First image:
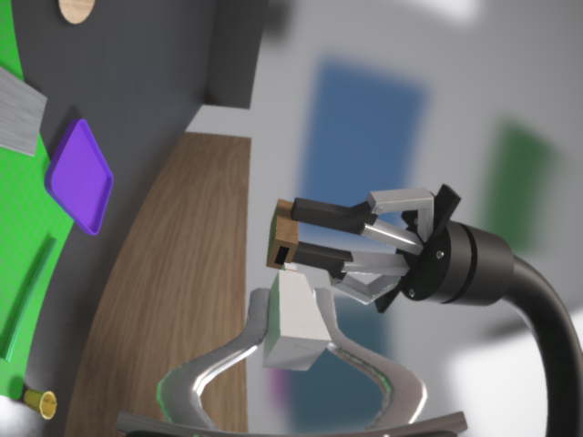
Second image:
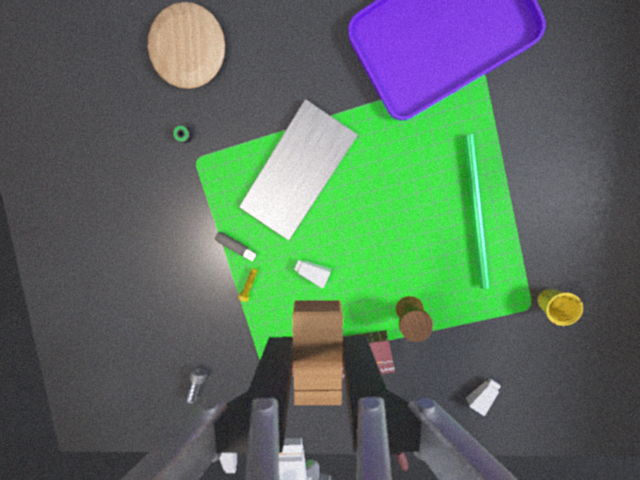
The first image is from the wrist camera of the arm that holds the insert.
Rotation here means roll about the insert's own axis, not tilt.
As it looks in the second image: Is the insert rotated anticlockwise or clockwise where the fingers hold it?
anticlockwise
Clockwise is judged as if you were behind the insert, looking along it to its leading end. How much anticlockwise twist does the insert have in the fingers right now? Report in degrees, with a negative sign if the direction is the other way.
-20
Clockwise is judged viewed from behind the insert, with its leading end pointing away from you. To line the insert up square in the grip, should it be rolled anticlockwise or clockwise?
anticlockwise
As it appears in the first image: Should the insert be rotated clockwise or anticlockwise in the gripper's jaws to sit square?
anticlockwise
